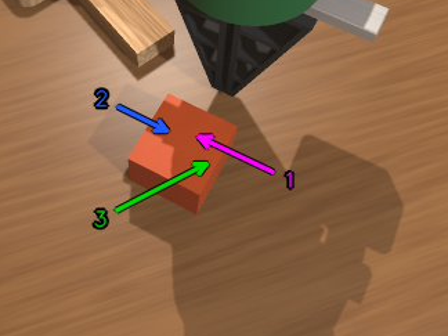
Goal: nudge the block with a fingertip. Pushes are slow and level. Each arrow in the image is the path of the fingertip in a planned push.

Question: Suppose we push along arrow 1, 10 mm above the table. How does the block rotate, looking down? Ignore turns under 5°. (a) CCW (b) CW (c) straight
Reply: a
